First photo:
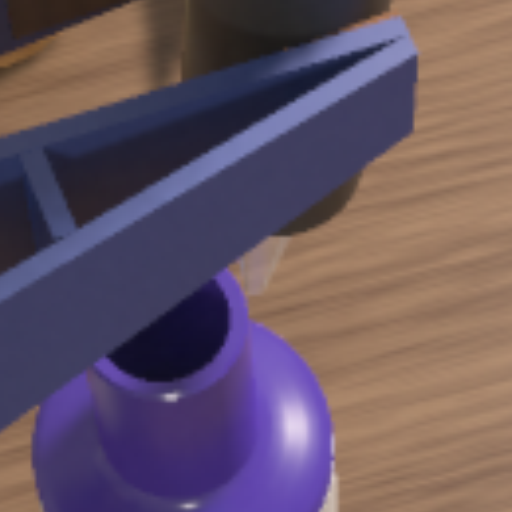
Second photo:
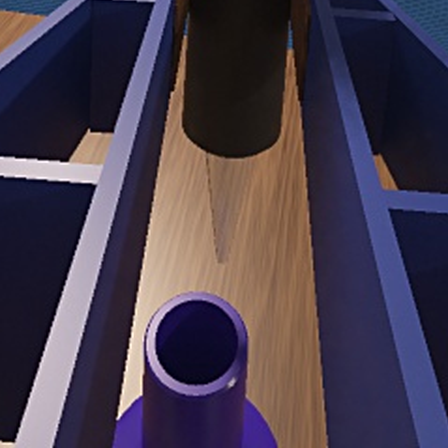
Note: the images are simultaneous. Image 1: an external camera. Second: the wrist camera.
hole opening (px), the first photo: (162, 319)
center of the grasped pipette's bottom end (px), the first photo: (255, 287)
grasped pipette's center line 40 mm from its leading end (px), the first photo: (282, 47)
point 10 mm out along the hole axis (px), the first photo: (154, 270)
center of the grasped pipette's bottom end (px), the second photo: (222, 259)
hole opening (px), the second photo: (196, 340)
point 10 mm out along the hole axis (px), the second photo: (198, 286)
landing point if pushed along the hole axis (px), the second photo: (220, 289)
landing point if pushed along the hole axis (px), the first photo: (258, 316)
